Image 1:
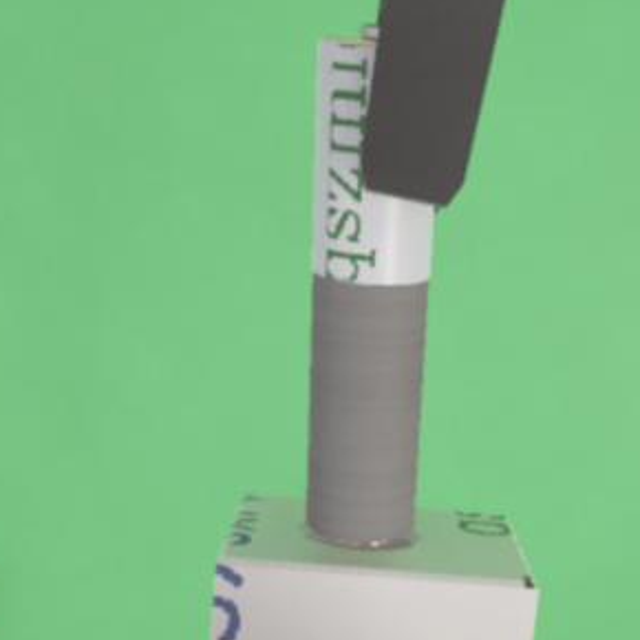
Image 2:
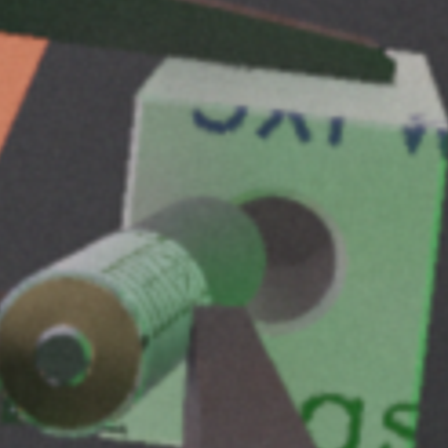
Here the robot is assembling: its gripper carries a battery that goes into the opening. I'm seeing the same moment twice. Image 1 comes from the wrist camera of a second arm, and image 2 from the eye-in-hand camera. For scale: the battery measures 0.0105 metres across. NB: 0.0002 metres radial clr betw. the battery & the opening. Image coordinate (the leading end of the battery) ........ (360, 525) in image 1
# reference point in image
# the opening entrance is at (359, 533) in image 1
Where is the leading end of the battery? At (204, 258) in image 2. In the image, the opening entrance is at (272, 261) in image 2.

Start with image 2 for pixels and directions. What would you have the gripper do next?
Tilt the battery's tail end 7.3 degrees right and 3.5 degrees down in the image, pivoting on its leading end. Shift the battery 5.6 mm right and 0.7 mm down in the image. Then push it straight in.
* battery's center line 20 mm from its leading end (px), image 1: (369, 321)
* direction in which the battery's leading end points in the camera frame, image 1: [-0.08, 0.93, 0.35]
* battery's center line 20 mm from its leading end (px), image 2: (151, 294)
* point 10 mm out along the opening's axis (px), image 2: (267, 286)
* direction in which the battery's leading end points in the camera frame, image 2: [0.15, 0.03, 0.99]
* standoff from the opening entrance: 2.3 mm
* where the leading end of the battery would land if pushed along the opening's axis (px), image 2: (206, 252)
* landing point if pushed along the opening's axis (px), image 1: (358, 547)
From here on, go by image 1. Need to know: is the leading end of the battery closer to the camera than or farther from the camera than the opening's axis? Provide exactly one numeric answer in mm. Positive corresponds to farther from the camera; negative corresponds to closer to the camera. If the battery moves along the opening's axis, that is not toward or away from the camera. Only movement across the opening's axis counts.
-5.7
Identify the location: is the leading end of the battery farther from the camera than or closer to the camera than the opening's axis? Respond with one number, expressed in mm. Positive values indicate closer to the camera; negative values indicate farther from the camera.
5.7
